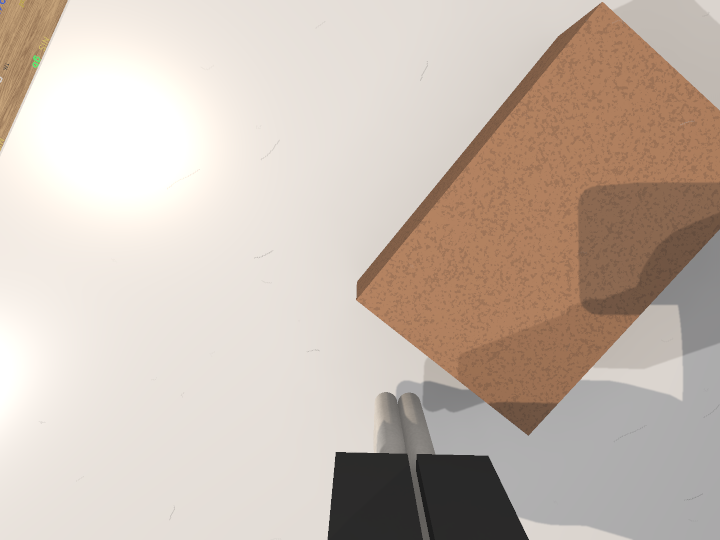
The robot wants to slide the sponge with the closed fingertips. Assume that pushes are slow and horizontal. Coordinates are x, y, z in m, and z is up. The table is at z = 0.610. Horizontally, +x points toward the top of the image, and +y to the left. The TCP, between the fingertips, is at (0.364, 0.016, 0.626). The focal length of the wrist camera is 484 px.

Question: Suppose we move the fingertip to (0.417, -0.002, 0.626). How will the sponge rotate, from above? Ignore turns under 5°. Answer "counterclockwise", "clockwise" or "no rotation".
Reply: clockwise
